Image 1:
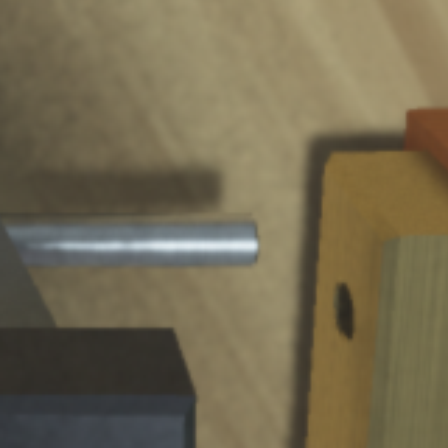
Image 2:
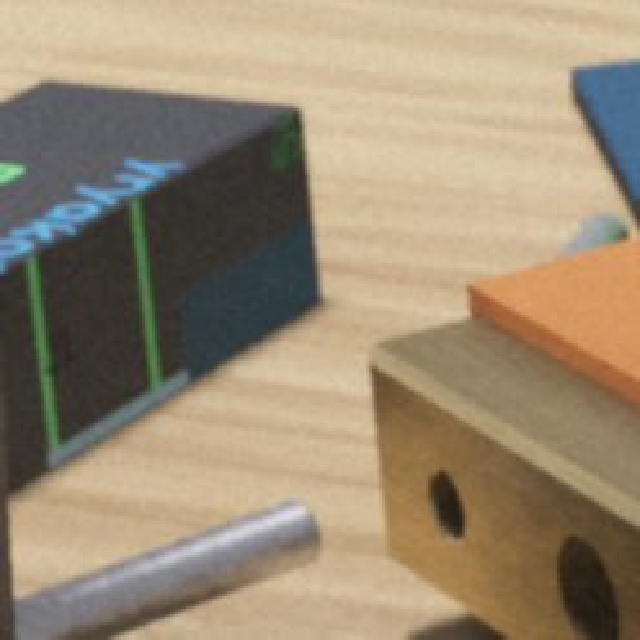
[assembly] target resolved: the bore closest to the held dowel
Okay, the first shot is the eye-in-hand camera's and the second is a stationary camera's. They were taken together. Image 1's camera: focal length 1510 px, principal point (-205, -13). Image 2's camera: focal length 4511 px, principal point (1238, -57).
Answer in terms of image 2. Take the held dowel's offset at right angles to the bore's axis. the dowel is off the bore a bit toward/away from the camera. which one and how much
away, 8.3 mm
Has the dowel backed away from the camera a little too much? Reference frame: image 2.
Yes
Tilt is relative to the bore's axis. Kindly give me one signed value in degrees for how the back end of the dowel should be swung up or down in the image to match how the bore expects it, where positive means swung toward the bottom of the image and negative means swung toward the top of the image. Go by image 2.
-3°
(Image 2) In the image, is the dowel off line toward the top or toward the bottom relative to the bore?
Toward the top
